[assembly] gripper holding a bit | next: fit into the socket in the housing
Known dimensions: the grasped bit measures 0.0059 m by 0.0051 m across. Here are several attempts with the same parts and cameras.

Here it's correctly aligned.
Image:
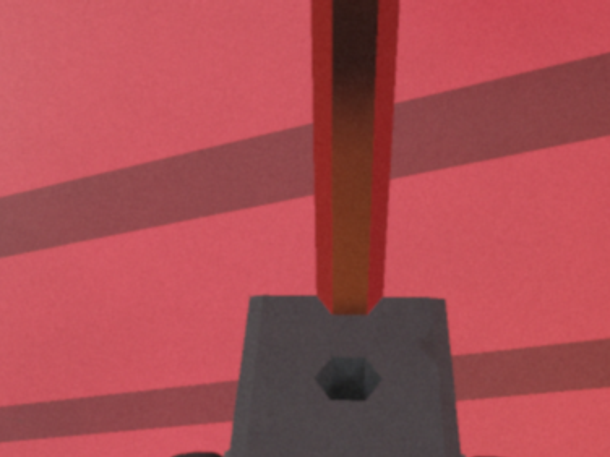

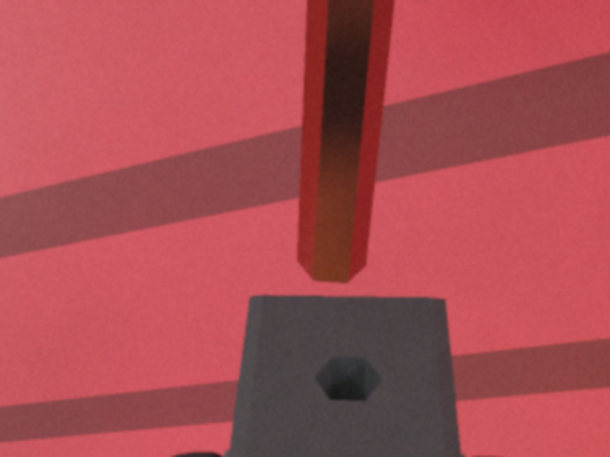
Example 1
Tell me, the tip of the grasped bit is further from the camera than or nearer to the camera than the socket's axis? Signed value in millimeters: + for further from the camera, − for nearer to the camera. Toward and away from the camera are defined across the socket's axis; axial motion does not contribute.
0.1

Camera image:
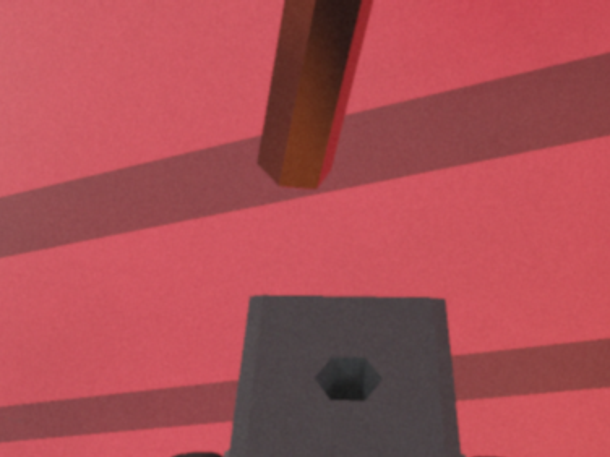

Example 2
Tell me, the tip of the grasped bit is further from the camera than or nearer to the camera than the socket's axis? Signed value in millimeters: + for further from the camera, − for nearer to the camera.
1.0

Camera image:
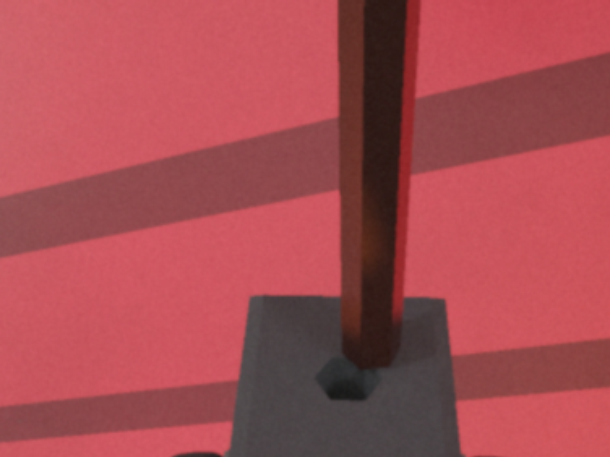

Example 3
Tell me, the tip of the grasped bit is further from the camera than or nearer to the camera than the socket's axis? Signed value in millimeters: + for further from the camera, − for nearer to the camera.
3.4

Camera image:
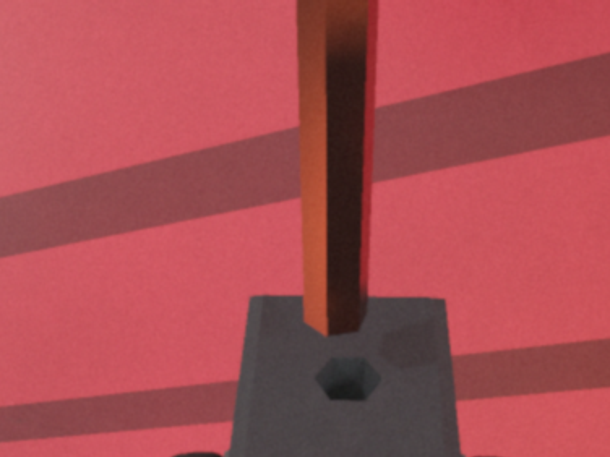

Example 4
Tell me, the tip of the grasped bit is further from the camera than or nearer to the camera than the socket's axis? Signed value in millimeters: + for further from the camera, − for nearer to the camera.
0.7

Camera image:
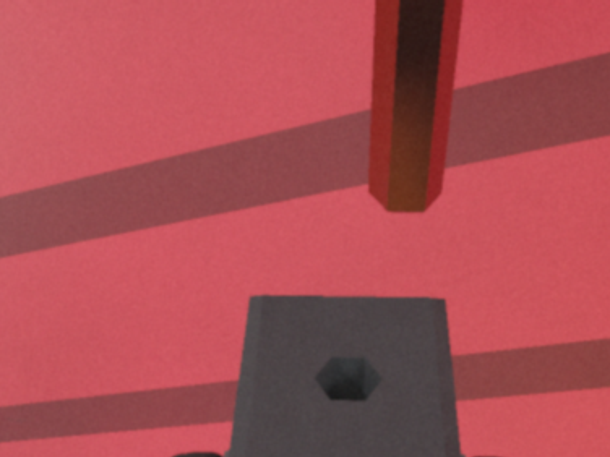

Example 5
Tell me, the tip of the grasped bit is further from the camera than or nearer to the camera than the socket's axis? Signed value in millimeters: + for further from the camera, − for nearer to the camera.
1.1

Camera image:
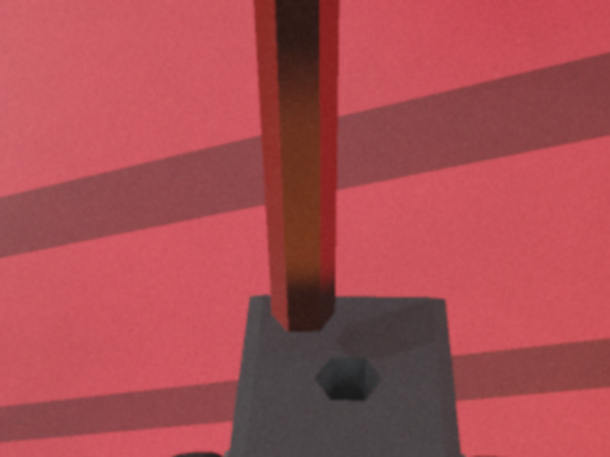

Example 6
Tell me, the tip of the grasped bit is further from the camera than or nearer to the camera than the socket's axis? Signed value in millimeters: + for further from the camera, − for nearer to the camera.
2.5

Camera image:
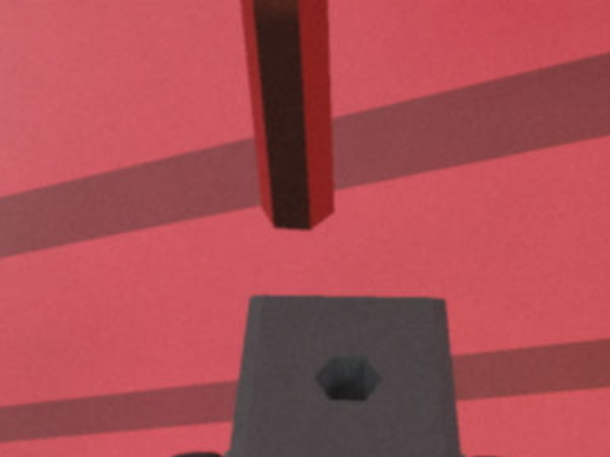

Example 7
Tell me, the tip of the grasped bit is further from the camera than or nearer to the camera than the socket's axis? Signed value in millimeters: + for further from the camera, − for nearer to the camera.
-0.2
